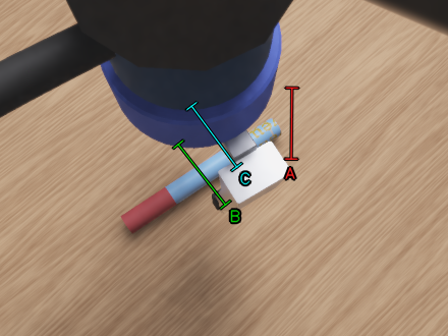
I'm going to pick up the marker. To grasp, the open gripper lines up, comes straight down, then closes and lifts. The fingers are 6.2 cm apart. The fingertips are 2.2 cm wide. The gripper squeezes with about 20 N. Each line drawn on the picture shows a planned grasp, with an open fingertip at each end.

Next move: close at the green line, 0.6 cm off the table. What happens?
It's held firmly, and lifts cleanly.
